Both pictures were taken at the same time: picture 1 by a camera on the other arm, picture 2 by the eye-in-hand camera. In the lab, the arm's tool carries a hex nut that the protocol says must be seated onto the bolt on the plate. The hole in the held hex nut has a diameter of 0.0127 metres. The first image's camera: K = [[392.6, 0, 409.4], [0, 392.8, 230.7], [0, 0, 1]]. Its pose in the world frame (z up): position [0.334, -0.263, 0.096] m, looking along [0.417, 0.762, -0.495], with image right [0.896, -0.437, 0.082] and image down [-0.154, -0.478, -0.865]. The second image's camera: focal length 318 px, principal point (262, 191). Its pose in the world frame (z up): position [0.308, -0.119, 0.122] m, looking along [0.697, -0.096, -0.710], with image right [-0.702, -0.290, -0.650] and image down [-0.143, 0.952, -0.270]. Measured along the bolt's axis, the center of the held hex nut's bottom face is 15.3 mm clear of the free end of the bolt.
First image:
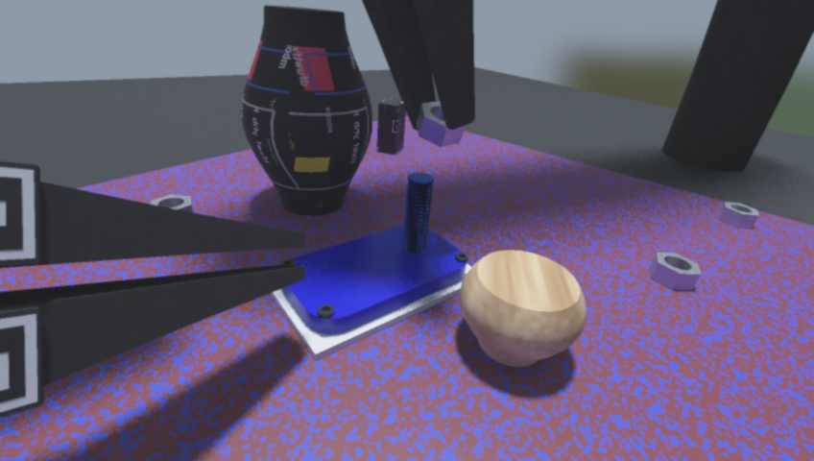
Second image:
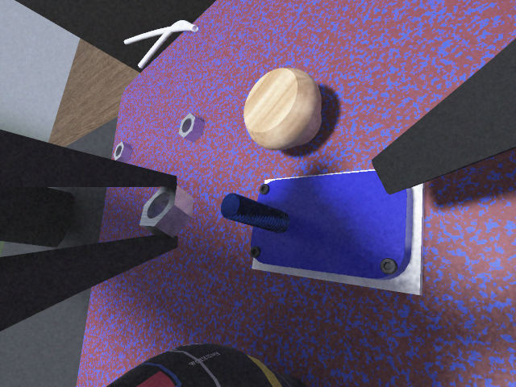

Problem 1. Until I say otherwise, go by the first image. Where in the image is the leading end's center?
(437, 133)

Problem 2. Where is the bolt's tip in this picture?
(421, 176)

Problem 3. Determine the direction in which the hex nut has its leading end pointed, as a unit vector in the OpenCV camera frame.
[-0.24, 0.68, 0.69]

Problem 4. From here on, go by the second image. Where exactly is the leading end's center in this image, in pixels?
(176, 217)

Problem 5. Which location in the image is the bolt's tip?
(229, 205)

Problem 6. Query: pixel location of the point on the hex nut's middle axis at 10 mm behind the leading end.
(158, 205)

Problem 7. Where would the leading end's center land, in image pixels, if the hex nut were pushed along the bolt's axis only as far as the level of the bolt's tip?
(204, 224)

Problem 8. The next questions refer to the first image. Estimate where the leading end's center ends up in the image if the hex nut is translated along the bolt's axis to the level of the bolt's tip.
(433, 165)

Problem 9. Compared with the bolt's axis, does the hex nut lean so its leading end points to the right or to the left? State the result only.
left

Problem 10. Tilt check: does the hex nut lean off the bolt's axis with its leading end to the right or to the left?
left

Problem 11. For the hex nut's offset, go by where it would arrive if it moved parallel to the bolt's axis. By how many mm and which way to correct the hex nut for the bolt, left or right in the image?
5.2 mm left

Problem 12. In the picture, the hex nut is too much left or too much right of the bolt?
Too much right

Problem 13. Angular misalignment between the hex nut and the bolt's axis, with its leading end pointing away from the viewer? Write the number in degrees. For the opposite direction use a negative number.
15

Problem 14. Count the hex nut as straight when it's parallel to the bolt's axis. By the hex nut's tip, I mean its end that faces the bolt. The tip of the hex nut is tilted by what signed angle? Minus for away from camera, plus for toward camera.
-15°

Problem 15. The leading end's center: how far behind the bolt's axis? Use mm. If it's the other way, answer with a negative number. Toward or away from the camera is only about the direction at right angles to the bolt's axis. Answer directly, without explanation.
16.5

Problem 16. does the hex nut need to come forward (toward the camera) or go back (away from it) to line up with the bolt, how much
forward, 16.5 mm
